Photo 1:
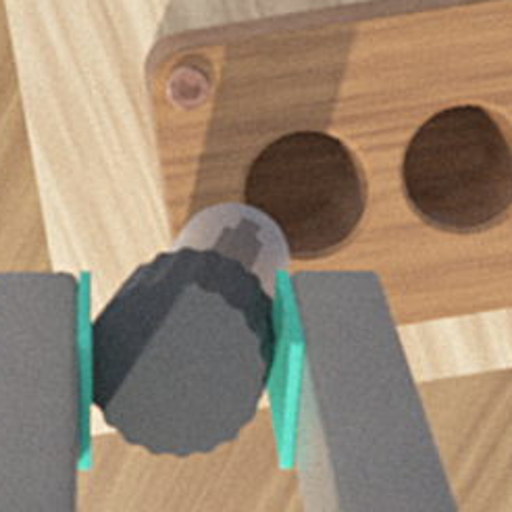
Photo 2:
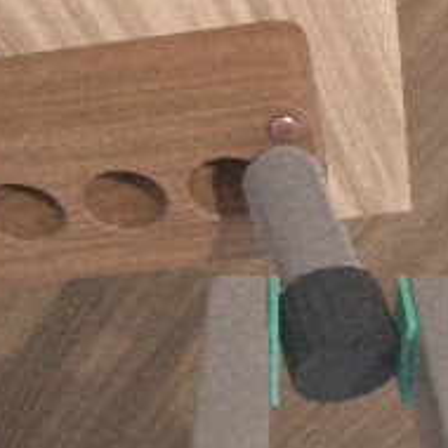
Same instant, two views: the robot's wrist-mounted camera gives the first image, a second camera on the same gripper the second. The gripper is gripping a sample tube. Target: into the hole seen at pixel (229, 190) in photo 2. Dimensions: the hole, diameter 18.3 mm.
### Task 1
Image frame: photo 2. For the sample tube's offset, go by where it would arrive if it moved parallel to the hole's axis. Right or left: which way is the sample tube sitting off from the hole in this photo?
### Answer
right

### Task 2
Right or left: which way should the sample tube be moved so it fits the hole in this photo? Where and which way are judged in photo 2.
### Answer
left

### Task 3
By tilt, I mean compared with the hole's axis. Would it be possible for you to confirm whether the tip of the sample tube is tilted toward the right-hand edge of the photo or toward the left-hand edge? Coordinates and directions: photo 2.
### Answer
It is tilted toward the left-hand edge.

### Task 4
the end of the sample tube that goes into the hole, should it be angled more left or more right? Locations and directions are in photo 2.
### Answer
right

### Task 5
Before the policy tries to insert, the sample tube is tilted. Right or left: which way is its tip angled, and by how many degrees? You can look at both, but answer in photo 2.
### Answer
Left, 13.3 degrees

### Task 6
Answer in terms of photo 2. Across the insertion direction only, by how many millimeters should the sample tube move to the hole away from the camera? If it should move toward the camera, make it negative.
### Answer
+9 mm
